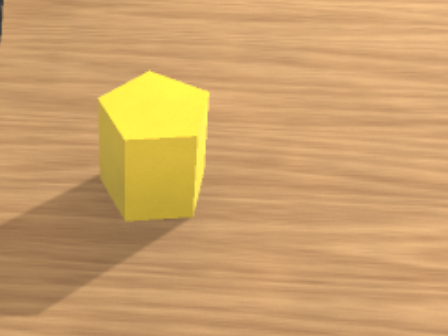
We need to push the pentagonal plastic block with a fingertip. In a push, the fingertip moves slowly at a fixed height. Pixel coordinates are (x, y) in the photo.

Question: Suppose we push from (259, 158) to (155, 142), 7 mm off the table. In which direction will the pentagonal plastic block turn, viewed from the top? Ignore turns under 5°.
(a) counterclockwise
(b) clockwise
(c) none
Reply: a
